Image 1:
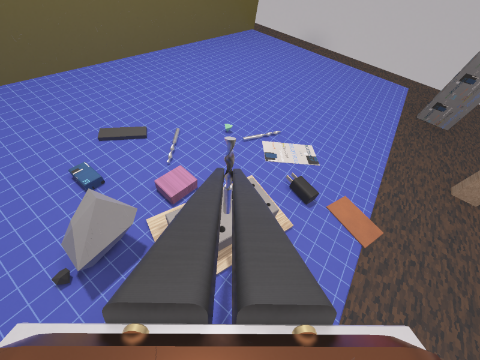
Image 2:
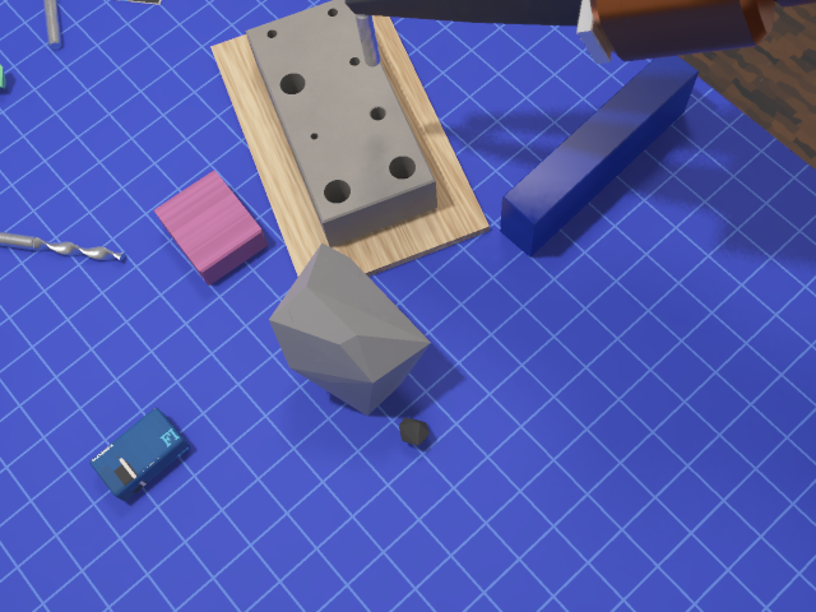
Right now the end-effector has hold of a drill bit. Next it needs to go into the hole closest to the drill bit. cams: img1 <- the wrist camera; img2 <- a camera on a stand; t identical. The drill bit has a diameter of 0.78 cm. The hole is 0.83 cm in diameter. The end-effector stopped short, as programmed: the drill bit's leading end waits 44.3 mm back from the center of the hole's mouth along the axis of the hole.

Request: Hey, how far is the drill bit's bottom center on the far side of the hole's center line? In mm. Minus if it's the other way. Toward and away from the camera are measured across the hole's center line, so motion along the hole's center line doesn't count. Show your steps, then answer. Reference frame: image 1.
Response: Image 1: bottom at (227, 211), hole at (221, 229)
Image 2: bottom at (372, 60), hole at (377, 113)
Let g be the gap along the axis, d the offset away from image 1's camera, and s the offset to the right in image 1
s ≈ 1.8 mm
In image 1 it looks 18.1 mm out along the axis: 0.42 g + 0.91 d - 0.01 s = 18.1
In image 2 it looks 1.4 mm across the axis (right is positive): -0.89 d + 0.46 s = 1.4
Solving: g = 44.5 mm, d = -0.6 mm
Answer: -0.6
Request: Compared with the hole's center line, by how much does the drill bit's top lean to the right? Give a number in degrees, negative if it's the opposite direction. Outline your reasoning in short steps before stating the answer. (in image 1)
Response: Bottom at (227, 211)
50 mm back along its center line: (228, 180)
If it were straight, that would be at (233, 180)
The difference has a component of 4.8 px to the left
At about 1.22 px/mm, that's 4.8 / 1.22 = 3.9 mm
Its top leans asin(3.9 / 50) = 4° that way, so its bottom points to the right
Answer: -4
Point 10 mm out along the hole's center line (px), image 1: (222, 225)
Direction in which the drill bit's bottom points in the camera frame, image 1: [-0.06, 0.64, 0.77]
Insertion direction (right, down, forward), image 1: [-0.14, 0.63, 0.77]
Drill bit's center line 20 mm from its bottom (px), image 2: (368, 38)
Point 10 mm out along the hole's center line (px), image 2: (376, 102)
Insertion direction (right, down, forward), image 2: [0.06, 0.38, 0.92]
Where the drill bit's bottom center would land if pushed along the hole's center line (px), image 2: (380, 110)
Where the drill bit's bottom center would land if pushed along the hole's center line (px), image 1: (223, 229)
